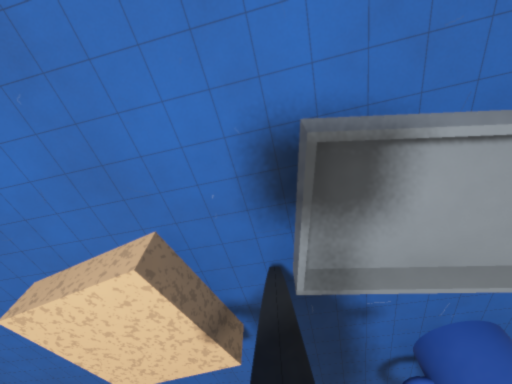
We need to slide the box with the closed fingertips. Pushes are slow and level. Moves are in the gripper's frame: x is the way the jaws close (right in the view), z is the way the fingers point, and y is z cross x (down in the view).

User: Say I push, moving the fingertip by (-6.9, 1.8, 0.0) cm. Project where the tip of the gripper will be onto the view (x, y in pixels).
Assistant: (171, 285)

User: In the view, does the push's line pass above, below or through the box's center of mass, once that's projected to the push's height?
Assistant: Above it

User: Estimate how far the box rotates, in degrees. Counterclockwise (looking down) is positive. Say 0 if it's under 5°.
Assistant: 9

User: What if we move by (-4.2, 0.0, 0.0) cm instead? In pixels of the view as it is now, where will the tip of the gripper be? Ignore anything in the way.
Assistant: (208, 267)

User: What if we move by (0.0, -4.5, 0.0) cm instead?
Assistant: (277, 211)
